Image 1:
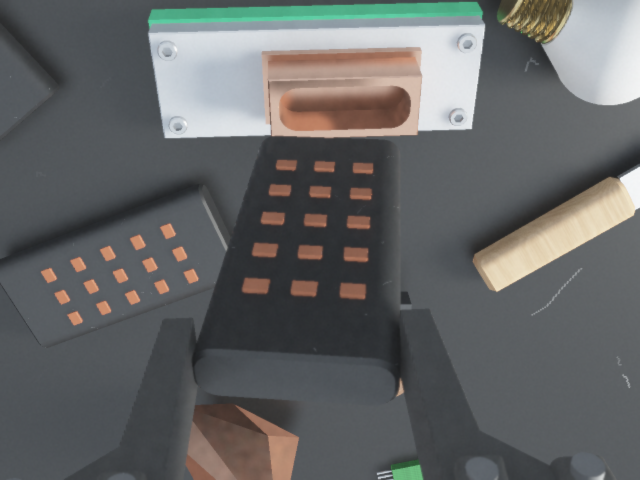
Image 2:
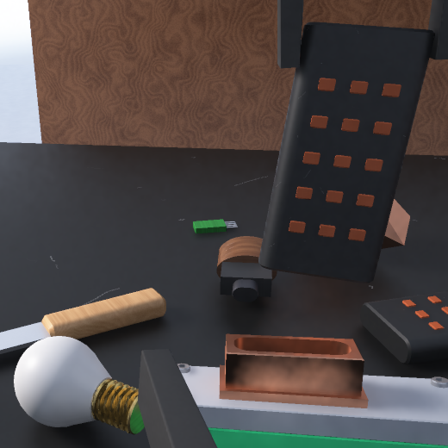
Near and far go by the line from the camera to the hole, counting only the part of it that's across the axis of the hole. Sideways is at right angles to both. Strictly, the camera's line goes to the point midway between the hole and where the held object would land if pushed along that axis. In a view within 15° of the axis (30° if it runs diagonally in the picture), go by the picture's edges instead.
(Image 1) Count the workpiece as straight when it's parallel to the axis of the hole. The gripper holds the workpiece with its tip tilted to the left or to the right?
The tip is tilted to the right.

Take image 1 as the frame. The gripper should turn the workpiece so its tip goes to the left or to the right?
So the tip goes to the left.

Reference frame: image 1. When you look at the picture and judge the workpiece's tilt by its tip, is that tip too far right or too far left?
The tip is too far right.

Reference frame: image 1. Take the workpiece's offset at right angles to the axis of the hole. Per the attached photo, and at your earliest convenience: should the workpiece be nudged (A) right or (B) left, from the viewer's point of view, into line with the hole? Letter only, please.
A

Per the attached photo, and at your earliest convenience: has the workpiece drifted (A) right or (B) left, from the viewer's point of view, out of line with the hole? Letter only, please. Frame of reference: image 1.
B

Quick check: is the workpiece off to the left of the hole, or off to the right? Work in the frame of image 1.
It's off to the left.
